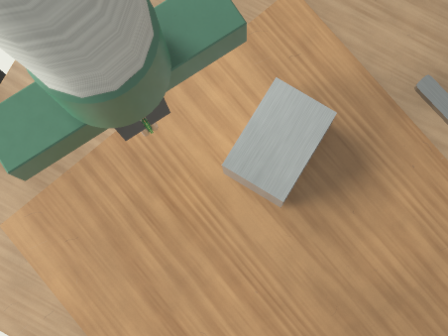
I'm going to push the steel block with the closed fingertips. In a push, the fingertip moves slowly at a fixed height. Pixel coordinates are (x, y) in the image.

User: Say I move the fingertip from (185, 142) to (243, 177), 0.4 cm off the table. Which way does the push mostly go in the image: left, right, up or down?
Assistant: right

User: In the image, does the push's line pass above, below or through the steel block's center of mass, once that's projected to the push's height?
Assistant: Below it

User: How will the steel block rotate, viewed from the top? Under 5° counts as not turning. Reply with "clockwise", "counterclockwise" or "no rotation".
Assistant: counterclockwise
